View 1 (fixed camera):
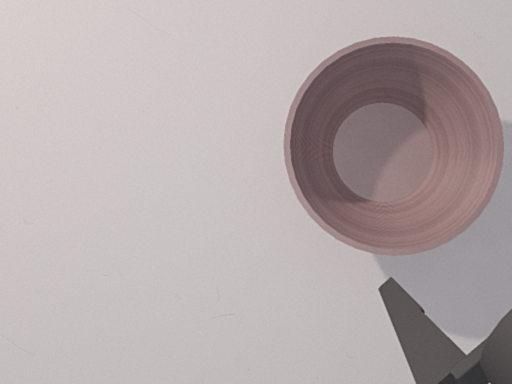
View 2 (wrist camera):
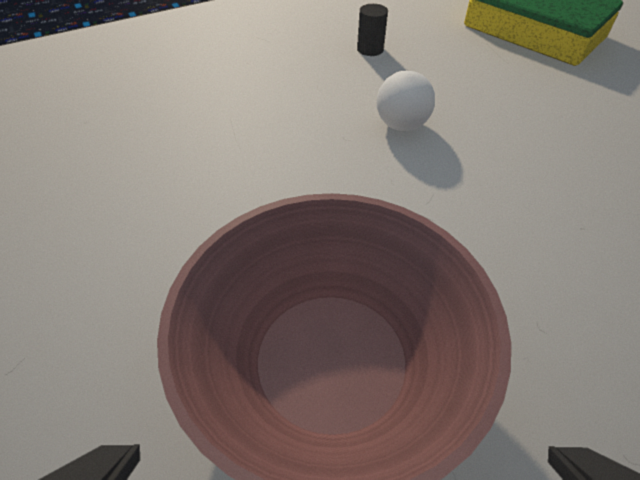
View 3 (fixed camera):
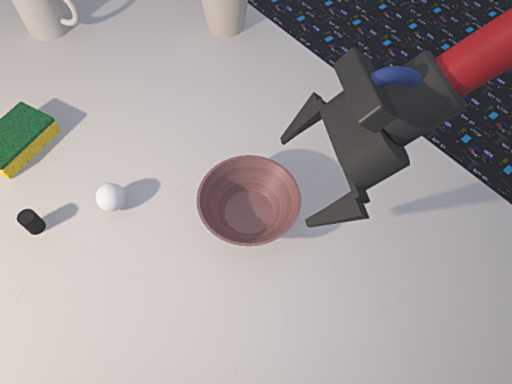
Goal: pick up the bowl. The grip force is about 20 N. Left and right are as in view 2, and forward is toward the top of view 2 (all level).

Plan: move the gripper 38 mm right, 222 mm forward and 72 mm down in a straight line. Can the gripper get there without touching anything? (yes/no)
no
